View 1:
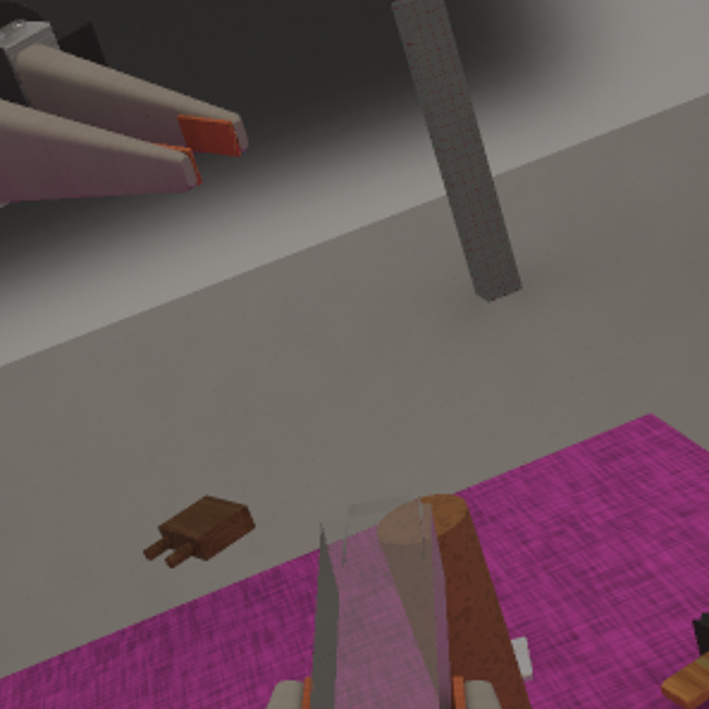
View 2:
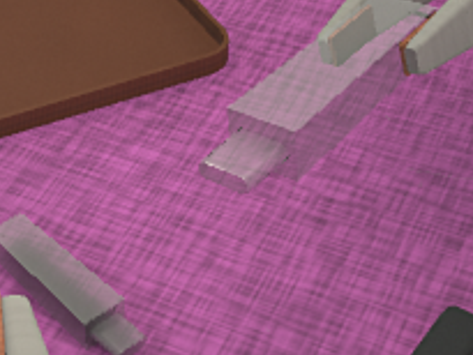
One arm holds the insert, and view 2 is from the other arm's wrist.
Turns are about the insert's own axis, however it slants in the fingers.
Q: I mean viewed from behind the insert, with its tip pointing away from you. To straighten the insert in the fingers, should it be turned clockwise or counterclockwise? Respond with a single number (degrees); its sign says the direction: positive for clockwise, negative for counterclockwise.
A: 11.2
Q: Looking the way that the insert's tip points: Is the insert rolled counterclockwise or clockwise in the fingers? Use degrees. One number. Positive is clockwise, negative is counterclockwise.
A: -11.2
